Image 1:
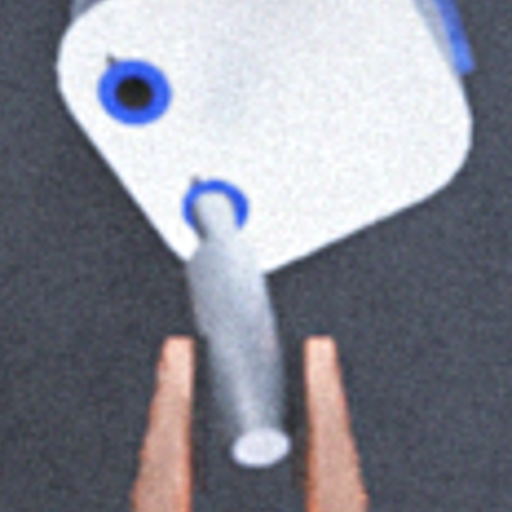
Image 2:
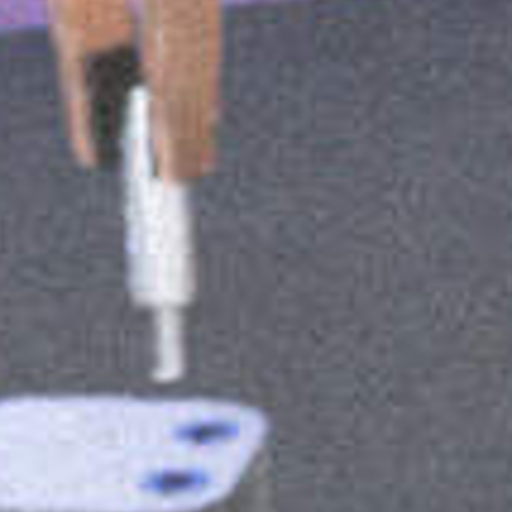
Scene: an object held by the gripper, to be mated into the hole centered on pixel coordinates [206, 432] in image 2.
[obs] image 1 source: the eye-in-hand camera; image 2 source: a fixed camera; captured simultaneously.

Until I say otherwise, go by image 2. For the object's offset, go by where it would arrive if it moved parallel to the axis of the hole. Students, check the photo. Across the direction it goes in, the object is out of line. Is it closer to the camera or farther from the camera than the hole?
Closer

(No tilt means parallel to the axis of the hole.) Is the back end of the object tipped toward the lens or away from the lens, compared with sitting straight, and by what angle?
Away from the lens, 13.6°

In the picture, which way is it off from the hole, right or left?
left
